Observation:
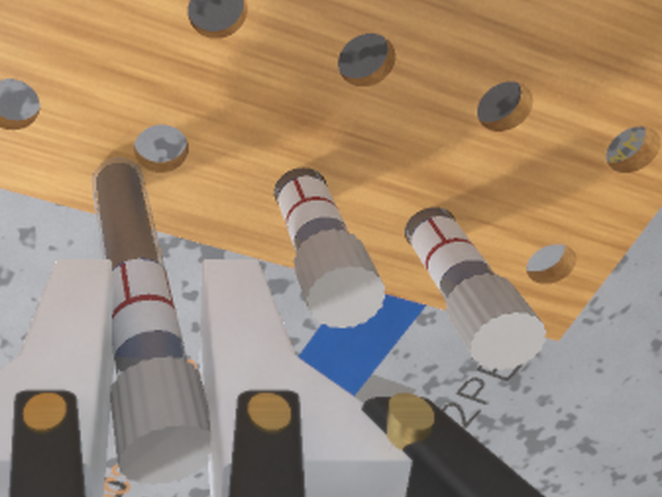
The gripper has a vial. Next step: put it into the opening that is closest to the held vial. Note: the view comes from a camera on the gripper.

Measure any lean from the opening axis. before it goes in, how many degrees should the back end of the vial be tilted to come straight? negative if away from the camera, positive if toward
+7.5°

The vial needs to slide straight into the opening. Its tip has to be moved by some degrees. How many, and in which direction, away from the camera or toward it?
7.5 degrees, away from the camera.

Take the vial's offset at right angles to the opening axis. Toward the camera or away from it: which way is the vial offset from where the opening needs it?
Away

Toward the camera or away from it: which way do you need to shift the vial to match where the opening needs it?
Toward

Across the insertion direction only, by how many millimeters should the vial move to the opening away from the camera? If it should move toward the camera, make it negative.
-5 mm

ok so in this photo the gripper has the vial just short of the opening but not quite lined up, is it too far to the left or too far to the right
too far to the left

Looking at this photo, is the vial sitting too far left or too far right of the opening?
It's sitting too far left.

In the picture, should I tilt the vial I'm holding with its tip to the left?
No

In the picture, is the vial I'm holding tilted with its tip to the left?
Yes
